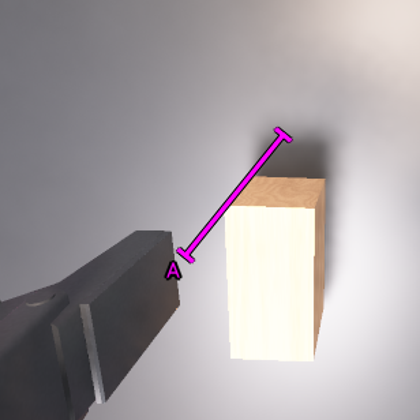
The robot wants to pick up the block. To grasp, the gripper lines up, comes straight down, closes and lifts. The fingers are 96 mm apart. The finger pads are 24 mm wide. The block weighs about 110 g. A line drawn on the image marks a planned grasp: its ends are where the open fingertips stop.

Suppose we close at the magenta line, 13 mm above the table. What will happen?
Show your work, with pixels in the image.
Open fingertips: (185, 255) and (283, 134)
Way in: clear.
The fingers overlap it by 35 mm from their tips.
They meet a corner or a slope.
That's too steep for friction to hold.
Answer: It slips out as the fingers close.
